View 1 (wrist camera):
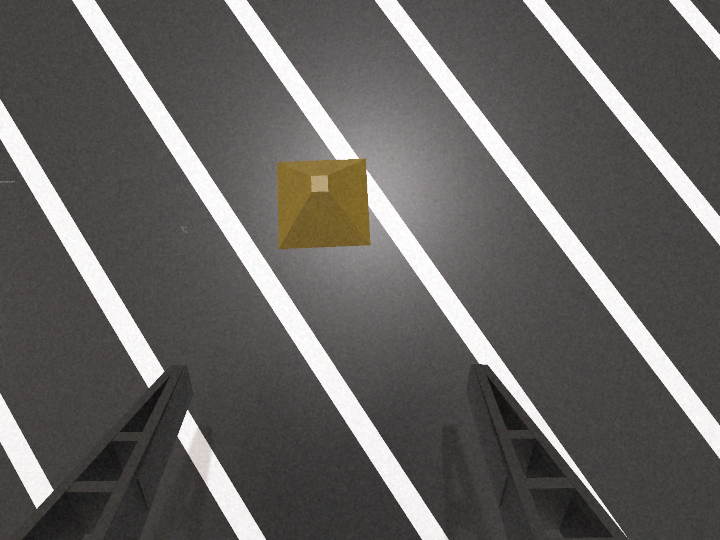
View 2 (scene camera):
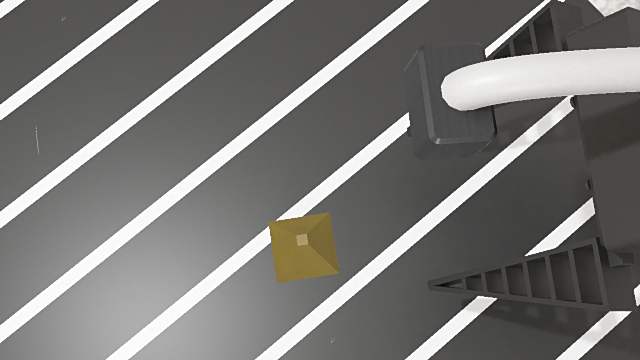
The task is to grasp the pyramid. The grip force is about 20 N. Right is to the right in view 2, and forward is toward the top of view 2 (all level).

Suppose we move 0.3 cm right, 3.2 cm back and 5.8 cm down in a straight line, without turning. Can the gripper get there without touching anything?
No.
